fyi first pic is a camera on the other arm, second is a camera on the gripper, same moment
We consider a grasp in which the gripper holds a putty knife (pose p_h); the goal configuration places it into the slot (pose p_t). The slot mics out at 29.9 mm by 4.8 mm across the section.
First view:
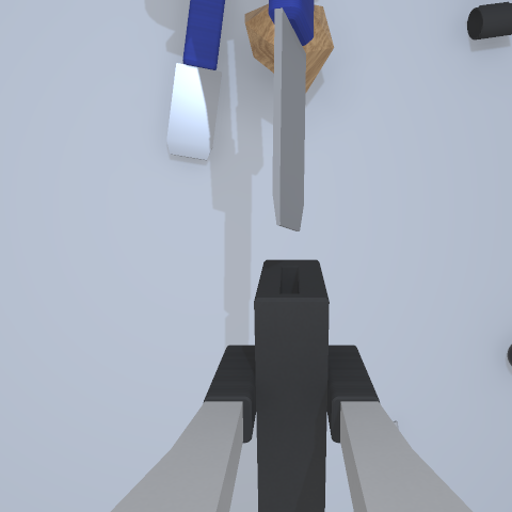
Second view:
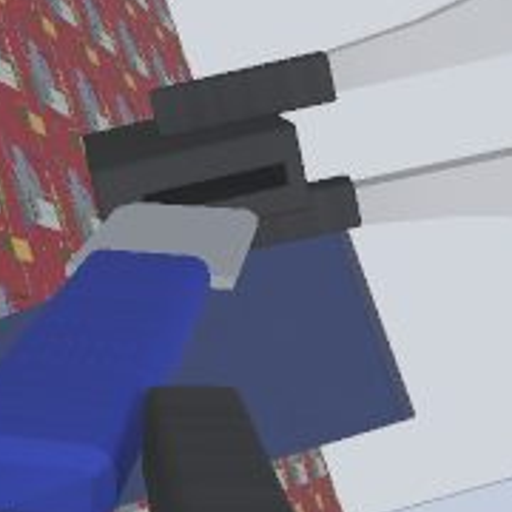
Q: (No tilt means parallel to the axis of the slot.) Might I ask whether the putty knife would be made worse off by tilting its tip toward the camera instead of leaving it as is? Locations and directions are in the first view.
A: Yes
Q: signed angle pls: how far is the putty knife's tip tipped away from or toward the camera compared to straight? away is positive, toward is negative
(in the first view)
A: -14°
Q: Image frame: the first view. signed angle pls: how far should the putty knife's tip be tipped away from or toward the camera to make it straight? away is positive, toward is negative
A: +14°
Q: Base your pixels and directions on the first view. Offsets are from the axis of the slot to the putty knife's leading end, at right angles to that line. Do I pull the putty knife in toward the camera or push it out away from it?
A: Pull it in toward the camera, 6 mm.
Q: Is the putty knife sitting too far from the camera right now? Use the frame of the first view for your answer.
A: Yes
